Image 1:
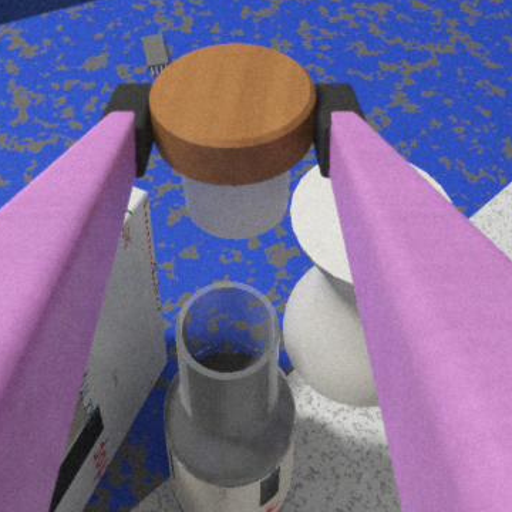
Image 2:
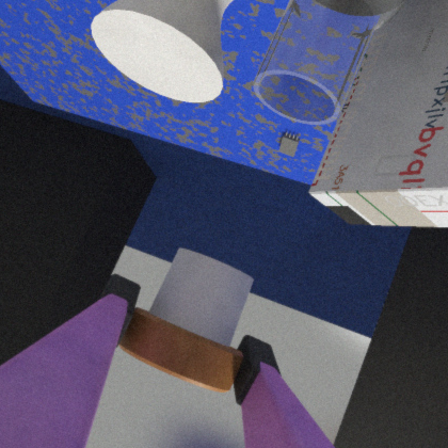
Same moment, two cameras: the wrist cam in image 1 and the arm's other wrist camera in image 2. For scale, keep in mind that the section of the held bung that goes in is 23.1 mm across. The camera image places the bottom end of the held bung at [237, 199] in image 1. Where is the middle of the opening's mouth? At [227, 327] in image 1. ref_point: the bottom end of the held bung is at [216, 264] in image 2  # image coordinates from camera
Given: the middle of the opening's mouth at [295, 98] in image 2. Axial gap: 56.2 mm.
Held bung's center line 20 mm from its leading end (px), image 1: [233, 127]
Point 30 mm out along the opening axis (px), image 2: [258, 187]
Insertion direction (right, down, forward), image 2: [0.40, -0.90, 0.20]
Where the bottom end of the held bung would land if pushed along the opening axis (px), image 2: [291, 89]
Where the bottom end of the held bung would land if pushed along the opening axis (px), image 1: [238, 341]

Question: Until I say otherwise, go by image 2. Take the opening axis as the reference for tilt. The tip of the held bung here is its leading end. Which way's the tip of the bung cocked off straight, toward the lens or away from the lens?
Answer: Toward

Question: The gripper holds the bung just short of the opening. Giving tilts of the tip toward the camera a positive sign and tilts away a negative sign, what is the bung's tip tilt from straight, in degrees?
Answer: +5°

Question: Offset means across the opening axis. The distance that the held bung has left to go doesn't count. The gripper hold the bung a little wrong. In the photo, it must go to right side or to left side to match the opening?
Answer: Right side

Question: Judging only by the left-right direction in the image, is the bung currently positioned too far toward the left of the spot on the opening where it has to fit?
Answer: Yes

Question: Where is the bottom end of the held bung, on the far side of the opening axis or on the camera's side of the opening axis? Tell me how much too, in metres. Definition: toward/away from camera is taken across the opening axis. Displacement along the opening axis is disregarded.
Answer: 0.0041 m to the camera's side
